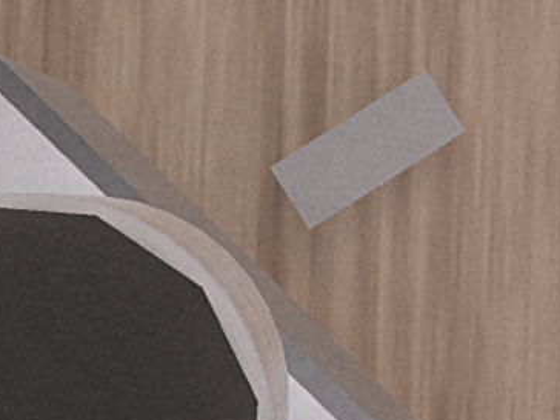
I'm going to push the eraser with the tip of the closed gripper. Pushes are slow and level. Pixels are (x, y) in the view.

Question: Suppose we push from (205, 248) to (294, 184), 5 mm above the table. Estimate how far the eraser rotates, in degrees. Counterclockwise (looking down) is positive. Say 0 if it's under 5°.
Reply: 0
